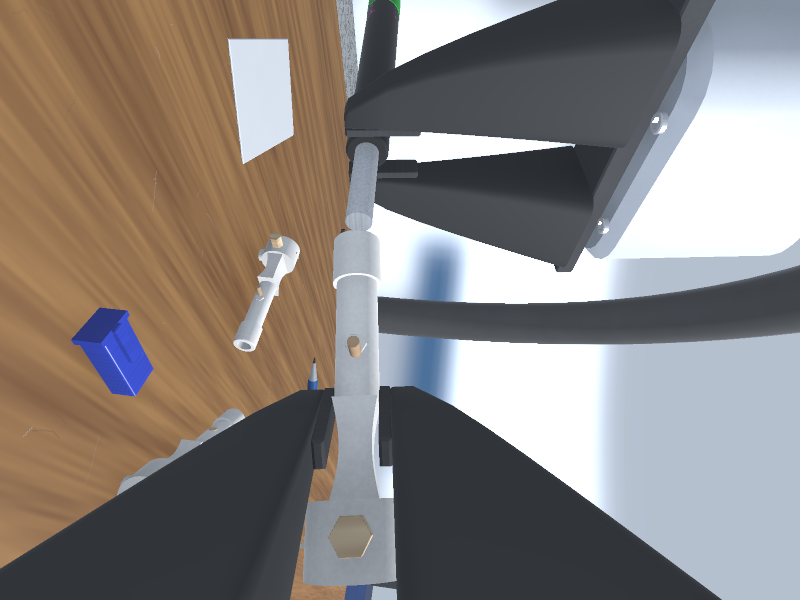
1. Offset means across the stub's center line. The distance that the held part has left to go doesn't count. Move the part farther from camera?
No
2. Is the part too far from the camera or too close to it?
Too far from the camera, by 1.9 mm.
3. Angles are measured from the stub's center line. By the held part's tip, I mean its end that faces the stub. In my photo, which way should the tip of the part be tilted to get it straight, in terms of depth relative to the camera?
Away from the camera
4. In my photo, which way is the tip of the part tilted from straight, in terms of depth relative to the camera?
Toward the camera
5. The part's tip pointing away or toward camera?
toward
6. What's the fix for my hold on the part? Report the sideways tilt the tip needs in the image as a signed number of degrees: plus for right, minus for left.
6°
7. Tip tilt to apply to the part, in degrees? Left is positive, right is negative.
-6°
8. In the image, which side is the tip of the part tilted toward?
Left
